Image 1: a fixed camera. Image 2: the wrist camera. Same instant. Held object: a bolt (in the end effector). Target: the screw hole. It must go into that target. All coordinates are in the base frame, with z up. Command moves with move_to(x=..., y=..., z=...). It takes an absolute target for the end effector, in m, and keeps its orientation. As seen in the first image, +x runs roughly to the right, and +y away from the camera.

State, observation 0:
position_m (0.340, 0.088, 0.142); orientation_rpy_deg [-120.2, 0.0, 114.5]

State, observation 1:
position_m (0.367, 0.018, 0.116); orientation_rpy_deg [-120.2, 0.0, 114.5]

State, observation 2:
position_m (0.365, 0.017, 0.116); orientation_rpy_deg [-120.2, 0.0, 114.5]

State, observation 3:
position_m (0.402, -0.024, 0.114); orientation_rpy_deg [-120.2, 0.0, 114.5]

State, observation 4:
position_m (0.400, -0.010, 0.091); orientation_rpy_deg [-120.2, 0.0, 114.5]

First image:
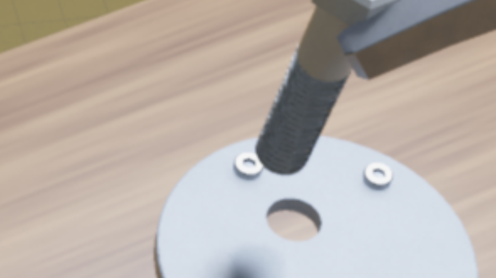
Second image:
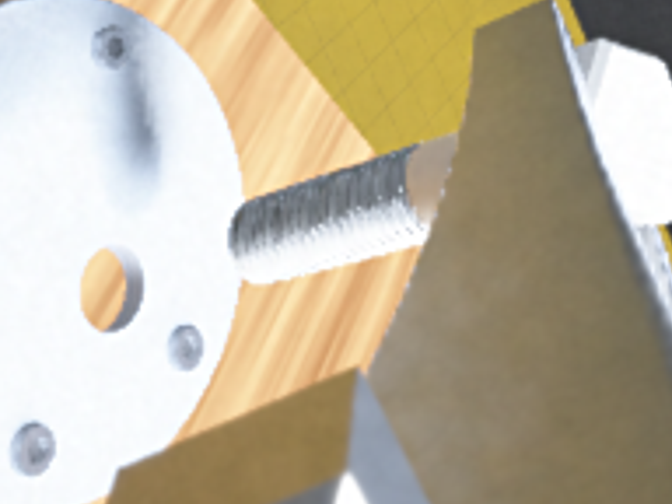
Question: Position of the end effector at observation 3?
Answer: (0.402, -0.024, 0.114)

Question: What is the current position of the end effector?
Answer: (0.400, -0.010, 0.091)

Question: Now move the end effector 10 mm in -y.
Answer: move_to(x=0.400, y=-0.020, z=0.091)

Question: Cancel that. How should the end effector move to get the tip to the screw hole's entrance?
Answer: move_to(x=0.407, y=-0.007, z=0.067)
